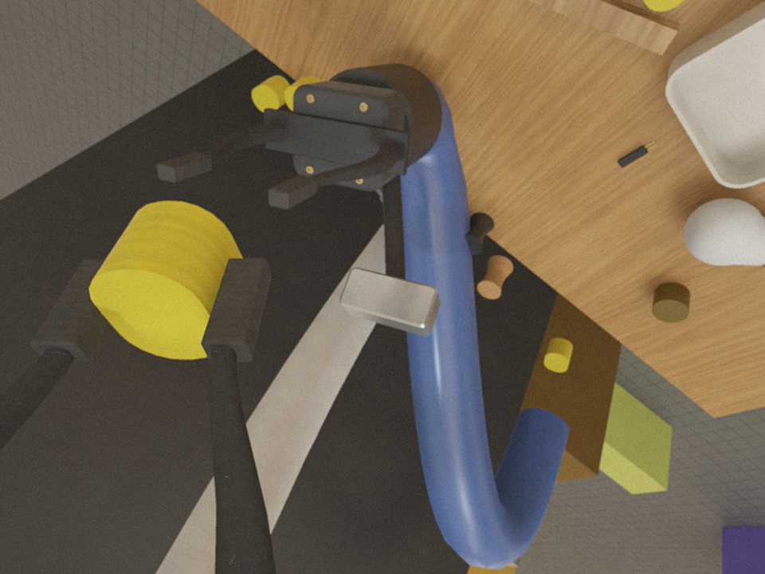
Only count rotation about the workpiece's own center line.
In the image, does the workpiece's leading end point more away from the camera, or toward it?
Away
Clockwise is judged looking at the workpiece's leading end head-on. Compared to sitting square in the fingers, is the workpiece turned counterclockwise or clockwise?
Clockwise
